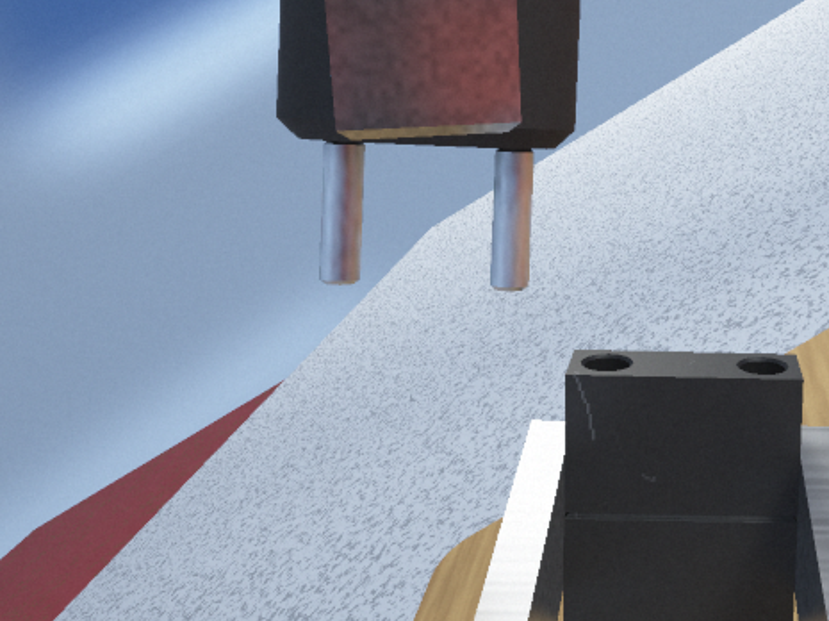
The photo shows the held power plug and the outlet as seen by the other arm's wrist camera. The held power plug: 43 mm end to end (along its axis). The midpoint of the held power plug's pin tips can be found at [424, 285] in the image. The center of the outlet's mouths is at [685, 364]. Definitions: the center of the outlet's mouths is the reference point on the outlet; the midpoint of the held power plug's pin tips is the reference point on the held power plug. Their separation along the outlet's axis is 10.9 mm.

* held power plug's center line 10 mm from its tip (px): [428, 198]
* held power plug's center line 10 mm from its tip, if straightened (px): [423, 199]
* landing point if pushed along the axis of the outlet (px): [425, 378]

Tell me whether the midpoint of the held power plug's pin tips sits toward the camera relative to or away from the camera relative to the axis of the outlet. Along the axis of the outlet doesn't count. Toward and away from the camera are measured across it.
toward

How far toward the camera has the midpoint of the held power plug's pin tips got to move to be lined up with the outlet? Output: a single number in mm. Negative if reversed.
-2.9

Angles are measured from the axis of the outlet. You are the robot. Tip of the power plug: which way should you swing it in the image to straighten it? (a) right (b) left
a

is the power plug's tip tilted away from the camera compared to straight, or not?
no

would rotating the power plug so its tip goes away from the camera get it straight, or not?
yes

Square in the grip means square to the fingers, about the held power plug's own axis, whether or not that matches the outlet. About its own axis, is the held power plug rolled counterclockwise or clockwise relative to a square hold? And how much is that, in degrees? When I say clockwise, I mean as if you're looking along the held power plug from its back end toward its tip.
clockwise, 13.5°

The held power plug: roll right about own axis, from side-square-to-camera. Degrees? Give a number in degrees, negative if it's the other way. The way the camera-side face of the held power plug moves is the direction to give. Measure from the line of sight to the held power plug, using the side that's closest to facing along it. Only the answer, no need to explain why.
-12.2
